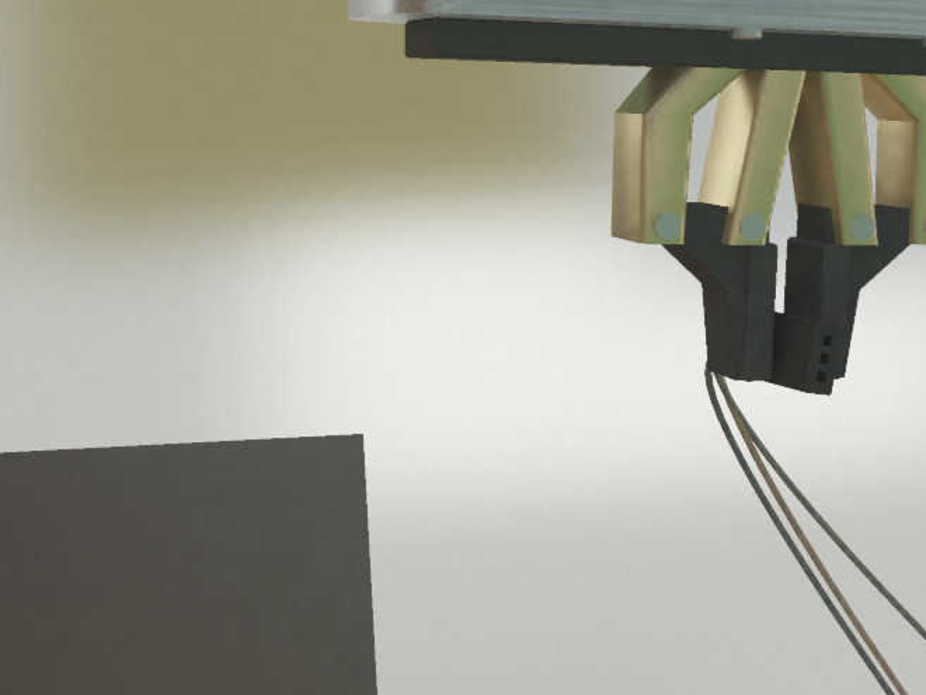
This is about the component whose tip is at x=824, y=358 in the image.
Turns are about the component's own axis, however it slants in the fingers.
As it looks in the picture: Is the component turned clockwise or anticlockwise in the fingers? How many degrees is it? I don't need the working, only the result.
8° clockwise
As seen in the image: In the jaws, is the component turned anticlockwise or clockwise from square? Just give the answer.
clockwise
